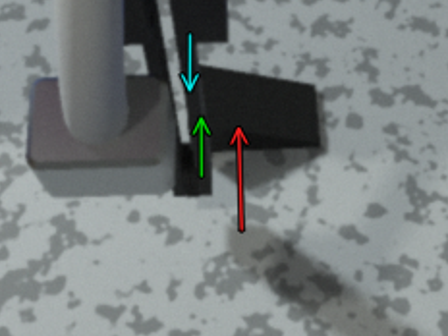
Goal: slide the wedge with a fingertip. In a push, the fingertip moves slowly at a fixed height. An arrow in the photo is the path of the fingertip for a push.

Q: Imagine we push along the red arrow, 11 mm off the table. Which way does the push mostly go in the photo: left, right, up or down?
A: up

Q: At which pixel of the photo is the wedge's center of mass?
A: (238, 110)

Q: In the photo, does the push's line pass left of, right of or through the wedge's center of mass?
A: Through it

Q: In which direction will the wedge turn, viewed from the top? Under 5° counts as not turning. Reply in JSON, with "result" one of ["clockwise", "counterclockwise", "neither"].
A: {"result": "neither"}
